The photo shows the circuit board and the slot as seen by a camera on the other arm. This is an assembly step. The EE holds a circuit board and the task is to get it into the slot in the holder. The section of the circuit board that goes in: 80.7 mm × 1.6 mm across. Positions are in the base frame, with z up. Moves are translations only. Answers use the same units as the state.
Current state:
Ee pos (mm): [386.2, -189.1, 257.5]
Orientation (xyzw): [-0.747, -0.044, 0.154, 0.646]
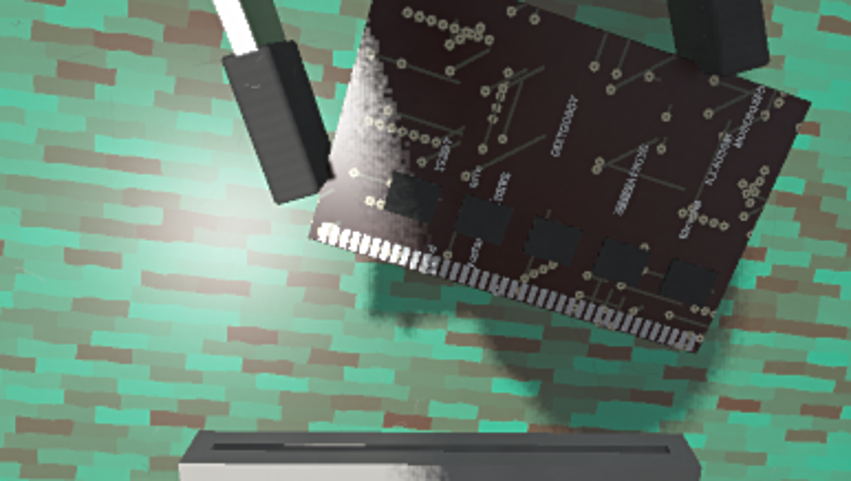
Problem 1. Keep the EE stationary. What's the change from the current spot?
[0.0, 0.0, 0.0]
